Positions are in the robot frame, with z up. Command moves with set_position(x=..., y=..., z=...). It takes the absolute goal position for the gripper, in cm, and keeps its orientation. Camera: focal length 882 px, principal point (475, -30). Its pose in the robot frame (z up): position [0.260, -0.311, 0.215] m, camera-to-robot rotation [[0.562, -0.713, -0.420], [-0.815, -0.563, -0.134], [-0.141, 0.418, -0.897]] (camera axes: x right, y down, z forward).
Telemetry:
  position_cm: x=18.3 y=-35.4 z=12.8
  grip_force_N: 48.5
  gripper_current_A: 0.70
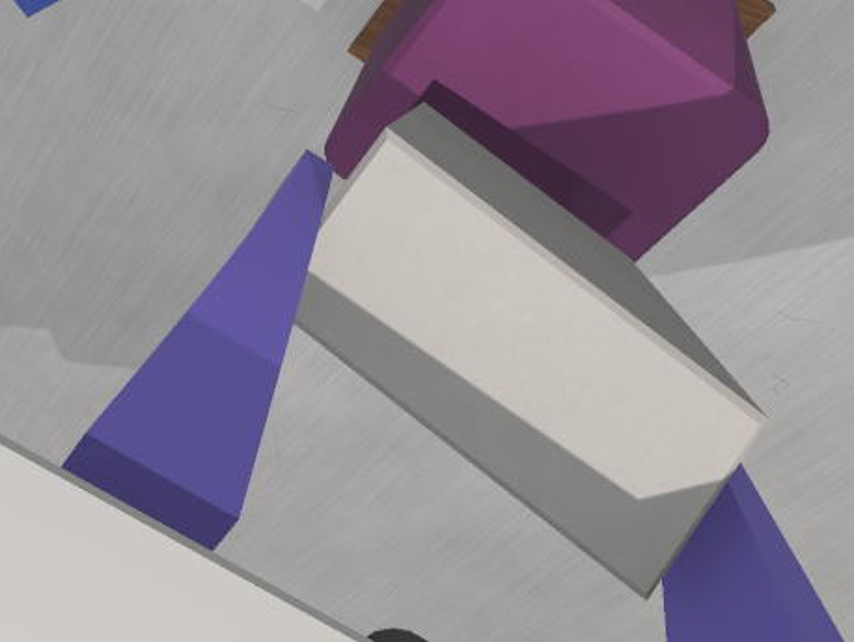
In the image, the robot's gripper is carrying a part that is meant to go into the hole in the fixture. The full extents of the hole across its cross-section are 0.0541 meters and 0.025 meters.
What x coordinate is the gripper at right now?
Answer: 18.3

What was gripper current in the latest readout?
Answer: 0.70 A

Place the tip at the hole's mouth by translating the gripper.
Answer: set_position(x=17.9, y=-35.7, z=10.8)
